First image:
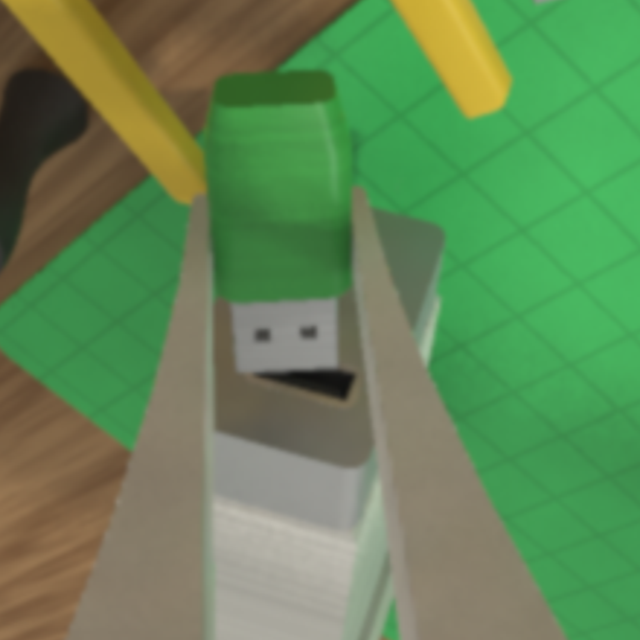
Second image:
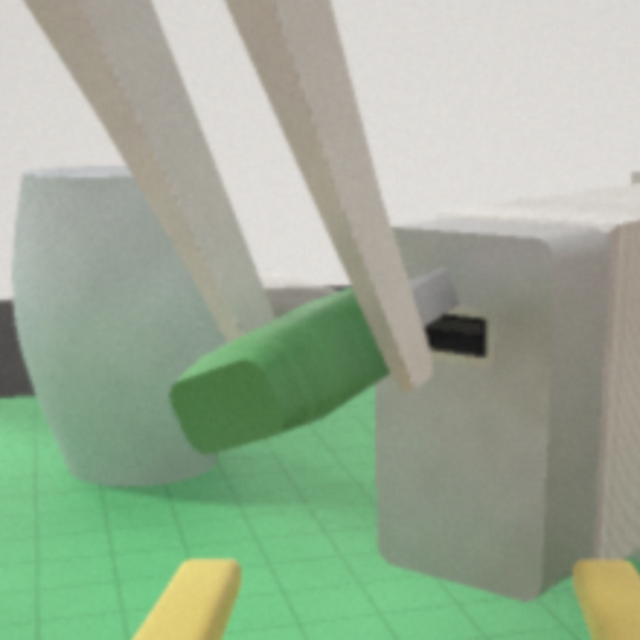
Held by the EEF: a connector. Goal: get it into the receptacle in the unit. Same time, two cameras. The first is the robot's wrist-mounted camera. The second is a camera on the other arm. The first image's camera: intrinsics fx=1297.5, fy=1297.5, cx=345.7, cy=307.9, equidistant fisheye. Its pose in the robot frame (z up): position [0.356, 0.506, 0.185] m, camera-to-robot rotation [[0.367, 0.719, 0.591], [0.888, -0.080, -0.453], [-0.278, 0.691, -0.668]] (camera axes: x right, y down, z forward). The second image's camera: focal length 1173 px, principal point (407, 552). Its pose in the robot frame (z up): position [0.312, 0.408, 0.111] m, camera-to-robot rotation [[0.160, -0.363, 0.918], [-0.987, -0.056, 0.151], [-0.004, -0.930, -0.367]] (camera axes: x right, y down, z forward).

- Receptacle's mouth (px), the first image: (304, 374)
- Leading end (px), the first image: (286, 359)
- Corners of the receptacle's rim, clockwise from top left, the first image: (264, 348), (357, 373), (346, 402), (252, 375)
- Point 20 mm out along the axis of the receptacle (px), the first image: (314, 263)
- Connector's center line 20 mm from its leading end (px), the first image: (280, 219)
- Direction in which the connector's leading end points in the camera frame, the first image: [0.01, 0.79, 0.62]
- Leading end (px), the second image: (412, 299)
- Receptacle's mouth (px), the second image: (445, 333)
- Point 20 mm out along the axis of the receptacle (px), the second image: (343, 361)
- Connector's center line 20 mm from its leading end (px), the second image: (319, 353)
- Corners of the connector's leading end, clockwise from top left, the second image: (364, 295), (447, 266), (461, 303), (379, 331)
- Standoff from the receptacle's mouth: 8.5 mm
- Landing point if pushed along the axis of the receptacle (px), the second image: (453, 290)
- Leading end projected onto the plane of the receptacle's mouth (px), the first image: (283, 403)
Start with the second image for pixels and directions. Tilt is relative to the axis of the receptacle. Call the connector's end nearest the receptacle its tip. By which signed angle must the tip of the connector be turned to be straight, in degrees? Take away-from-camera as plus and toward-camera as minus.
-5°
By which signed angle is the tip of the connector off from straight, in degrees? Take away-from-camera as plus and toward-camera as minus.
+5°
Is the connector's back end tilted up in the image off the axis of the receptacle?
No
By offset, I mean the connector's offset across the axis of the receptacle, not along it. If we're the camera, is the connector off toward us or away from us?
toward us
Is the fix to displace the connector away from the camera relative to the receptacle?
Yes
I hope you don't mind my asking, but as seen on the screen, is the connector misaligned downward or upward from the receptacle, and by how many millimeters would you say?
Upward, 4.8 mm
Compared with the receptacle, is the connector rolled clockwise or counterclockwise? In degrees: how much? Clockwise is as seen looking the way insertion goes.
20 deg counterclockwise
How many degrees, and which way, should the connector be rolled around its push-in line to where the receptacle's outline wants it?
20° clockwise.
